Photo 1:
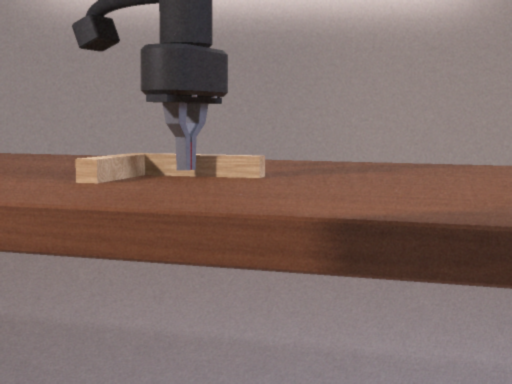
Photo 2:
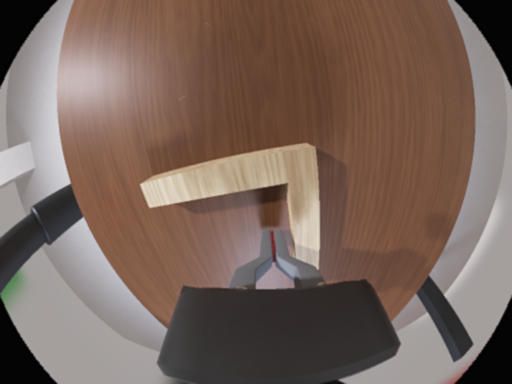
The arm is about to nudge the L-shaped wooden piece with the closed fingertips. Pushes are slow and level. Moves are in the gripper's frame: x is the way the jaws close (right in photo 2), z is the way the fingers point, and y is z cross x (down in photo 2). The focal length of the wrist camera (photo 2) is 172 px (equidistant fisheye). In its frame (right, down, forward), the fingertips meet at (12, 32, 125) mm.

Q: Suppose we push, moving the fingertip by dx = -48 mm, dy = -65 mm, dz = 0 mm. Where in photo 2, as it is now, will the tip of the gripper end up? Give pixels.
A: (197, 147)

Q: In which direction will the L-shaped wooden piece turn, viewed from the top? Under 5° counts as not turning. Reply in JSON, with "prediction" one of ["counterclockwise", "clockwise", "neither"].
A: {"prediction": "clockwise"}

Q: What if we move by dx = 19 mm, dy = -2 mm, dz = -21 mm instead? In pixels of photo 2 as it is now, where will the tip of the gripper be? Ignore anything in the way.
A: (303, 250)

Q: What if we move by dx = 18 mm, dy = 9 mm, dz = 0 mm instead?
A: (293, 243)

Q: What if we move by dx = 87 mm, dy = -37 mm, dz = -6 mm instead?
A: (385, 192)

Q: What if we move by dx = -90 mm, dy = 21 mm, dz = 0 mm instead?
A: (168, 249)
